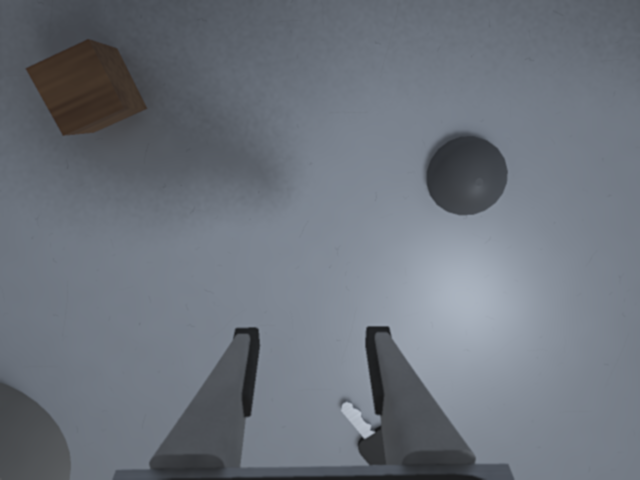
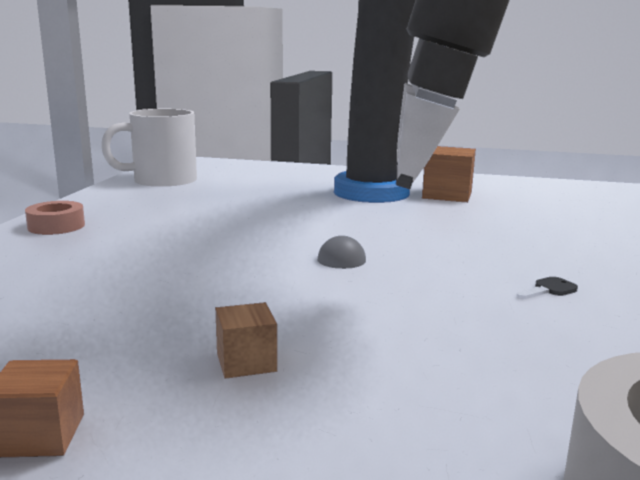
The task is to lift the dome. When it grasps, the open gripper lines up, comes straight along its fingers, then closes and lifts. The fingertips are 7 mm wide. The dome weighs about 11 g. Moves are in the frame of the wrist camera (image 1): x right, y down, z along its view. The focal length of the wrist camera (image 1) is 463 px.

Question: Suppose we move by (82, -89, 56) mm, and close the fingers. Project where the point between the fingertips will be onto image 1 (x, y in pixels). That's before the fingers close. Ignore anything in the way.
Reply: (483, 127)

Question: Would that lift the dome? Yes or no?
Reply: No
